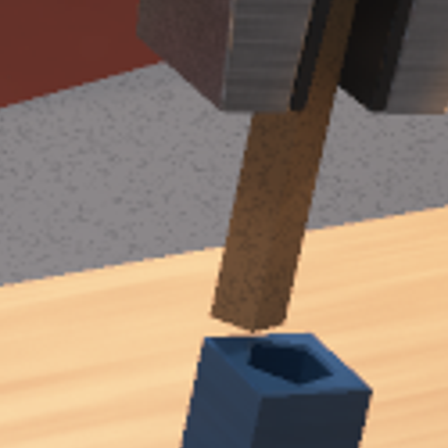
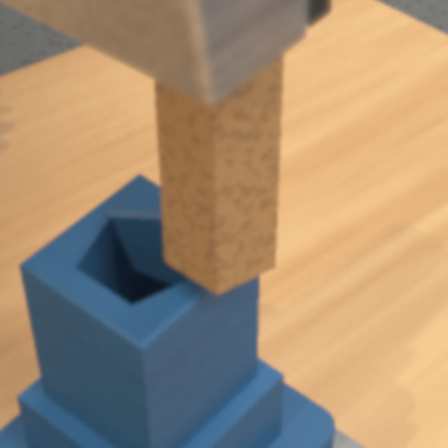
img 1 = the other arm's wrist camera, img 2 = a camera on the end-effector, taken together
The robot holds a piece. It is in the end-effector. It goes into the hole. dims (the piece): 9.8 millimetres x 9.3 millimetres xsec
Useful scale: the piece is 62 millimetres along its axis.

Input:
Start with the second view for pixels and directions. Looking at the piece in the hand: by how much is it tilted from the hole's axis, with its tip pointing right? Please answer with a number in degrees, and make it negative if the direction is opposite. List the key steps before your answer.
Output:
Tip at (221, 251)
10 mm back along its center line: (220, 167)
If it were straight, that would be at (220, 167)
The difference has a component of 0.1 px right
At about 12.11 px/mm, that's 0.1 / 12.11 = 0.0 mm
Its rear end leans asin(0.0 / 10) = 0° that way
=> 0
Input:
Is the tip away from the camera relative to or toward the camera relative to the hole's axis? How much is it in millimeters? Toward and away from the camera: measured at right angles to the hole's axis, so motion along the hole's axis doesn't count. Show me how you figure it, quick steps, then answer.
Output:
The second view: tip at (221, 251), hole at (140, 252)
The first view: tip at (244, 315), hole at (288, 361)
Let g be the gap along the axis, d the offset away from the second view's camera, and s the offset to the right in the second view
s ≈ 7.3 mm
In the second view it looks -0.5 mm out along the axis: 0.69 g + 0.72 d - 0.04 s = -0.5
In the first view it looks 4.4 mm out along the axis: 0.91 g - 0.4 d + 0.08 s = 4.4
Solving: g = 2.9 mm, d = -3.0 mm
=> Toward, 3.0 mm
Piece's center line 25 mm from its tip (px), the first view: (284, 132)
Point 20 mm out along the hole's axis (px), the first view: (321, 214)
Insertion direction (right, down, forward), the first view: [-0.18, 0.93, 0.31]
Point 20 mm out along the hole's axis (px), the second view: (126, 78)
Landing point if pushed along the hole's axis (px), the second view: (221, 273)
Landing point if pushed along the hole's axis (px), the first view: (240, 335)
